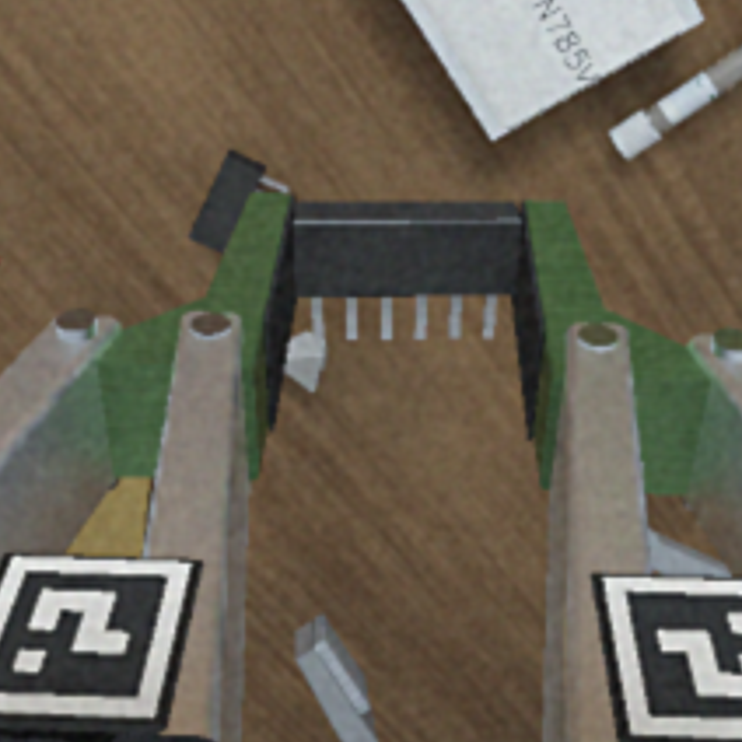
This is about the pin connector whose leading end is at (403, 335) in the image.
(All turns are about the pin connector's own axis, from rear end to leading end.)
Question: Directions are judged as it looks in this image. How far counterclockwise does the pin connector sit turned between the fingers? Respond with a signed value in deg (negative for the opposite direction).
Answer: 4
